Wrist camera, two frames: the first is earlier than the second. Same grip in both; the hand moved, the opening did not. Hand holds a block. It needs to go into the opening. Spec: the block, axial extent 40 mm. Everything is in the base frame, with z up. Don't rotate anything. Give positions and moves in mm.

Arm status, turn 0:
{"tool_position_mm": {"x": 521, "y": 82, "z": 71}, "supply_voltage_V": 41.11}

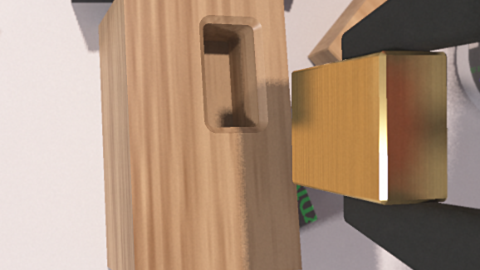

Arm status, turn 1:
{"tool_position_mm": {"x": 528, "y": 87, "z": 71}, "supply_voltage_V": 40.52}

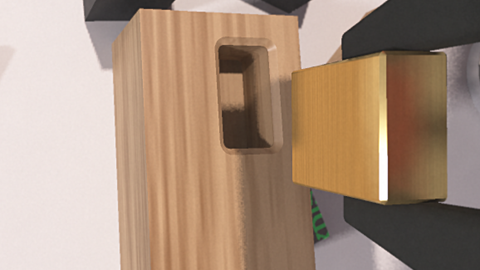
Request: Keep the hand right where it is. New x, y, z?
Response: {"x": 528, "y": 87, "z": 71}
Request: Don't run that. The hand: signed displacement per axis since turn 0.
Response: {"x": 7, "y": 5, "z": 0}
